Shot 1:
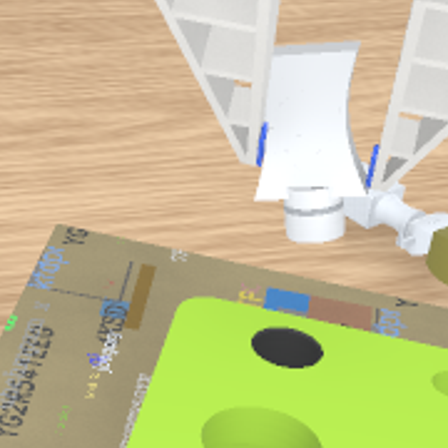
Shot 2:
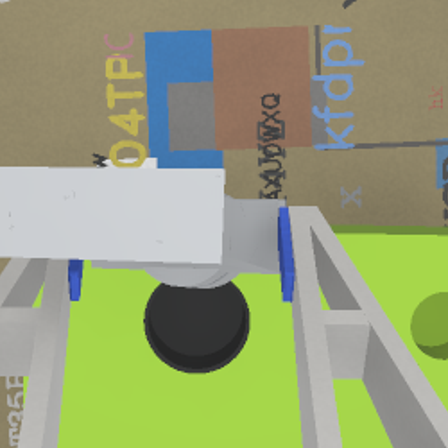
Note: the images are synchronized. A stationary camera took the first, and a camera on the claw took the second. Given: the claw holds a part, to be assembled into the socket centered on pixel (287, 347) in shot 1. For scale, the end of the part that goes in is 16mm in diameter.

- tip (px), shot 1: [315, 234]
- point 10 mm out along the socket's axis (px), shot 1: [293, 316]
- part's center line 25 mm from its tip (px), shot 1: [309, 146]
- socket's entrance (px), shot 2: [197, 321]
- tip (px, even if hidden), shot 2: [206, 239]
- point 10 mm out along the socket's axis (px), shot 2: [197, 332]
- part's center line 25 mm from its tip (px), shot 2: [163, 228]
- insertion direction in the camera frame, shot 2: [0.00, -0.10, 1.00]
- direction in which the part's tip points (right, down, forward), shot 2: [0.27, 0.08, 0.96]
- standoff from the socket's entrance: 0.0260 m
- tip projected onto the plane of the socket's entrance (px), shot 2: [203, 222]
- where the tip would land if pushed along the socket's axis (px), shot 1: [299, 313]
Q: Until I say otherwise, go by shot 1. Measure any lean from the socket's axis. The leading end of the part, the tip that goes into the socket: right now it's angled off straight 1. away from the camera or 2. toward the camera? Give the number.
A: 2
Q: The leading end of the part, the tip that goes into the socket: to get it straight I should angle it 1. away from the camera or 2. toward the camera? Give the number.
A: 1
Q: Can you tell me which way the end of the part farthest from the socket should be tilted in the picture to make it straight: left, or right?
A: Right
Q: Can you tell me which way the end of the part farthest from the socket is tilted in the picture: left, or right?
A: Left
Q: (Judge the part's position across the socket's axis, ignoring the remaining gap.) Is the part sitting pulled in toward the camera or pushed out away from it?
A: Pushed out away from the camera, 18.4 mm.
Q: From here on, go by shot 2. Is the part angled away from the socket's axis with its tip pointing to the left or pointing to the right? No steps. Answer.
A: right
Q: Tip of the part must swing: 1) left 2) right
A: 1
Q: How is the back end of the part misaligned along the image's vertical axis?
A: Tilted up
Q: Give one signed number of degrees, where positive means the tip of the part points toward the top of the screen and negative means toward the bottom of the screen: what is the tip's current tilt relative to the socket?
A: -10
